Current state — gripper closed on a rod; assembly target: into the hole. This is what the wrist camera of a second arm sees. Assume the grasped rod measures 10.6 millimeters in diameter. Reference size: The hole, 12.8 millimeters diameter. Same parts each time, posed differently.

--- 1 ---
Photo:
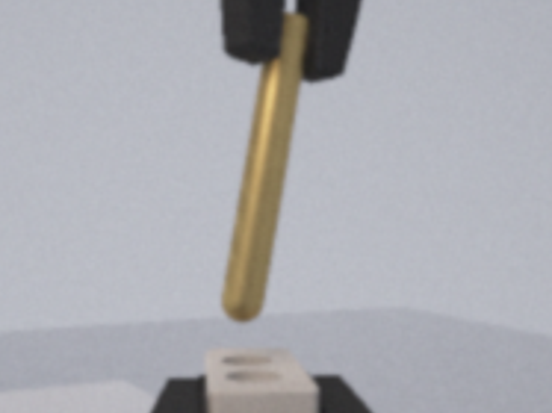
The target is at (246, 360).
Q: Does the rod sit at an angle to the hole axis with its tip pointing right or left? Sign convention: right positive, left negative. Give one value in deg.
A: -10
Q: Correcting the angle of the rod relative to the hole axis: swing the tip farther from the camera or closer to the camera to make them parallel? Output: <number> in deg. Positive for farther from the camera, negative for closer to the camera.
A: +7
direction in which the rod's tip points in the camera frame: [-0.17, 0.98, 0.07]
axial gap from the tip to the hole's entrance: 10.0 mm

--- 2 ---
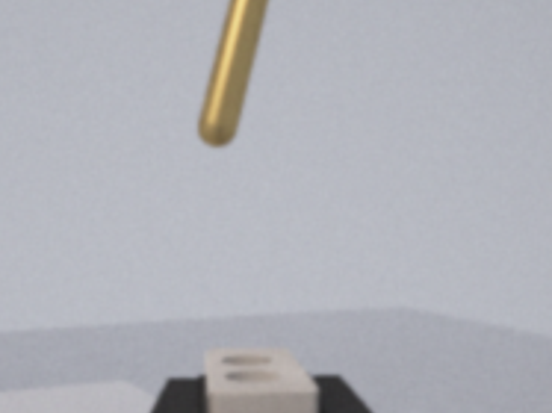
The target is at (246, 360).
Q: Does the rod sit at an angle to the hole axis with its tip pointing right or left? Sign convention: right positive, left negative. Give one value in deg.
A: -14
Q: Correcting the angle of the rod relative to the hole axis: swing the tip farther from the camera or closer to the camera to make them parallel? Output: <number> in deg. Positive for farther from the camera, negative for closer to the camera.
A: +9
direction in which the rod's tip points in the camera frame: [-0.23, 0.97, 0.05]
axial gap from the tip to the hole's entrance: 54.2 mm

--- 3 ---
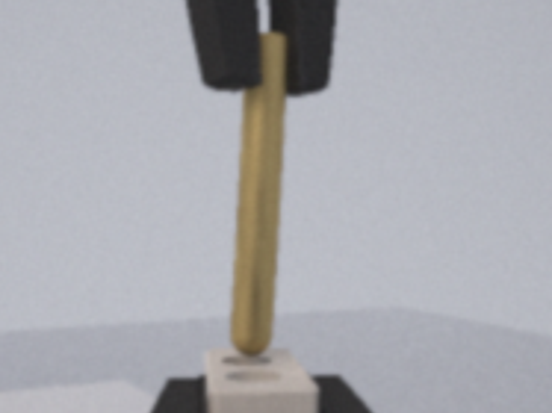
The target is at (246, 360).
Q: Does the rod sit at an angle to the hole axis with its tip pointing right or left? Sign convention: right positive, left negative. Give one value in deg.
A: -4
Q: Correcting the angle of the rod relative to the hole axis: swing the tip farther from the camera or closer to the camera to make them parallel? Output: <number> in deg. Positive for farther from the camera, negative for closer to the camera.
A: +2
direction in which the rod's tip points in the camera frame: [-0.05, 0.98, 0.17]
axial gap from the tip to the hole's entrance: 1.6 mm

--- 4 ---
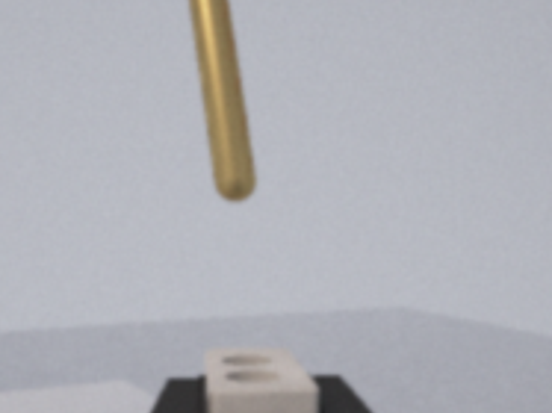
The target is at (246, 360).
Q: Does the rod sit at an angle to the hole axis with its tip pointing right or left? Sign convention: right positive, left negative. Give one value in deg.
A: +7
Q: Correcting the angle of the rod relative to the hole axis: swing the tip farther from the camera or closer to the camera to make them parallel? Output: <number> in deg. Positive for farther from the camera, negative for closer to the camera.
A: +9
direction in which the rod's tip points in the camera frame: [0.13, 0.99, 0.03]
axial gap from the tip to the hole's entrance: 39.3 mm

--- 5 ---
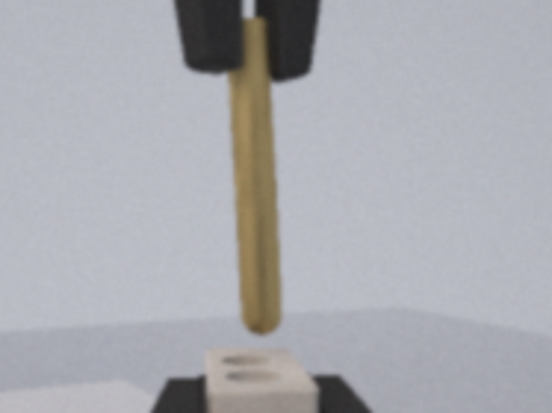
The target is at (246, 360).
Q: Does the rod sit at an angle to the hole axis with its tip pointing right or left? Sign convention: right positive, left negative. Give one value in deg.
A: +2
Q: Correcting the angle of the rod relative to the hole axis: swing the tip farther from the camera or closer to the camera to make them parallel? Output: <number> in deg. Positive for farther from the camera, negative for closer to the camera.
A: -1
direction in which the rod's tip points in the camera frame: [0.06, 0.98, 0.21]
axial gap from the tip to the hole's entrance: 5.9 mm
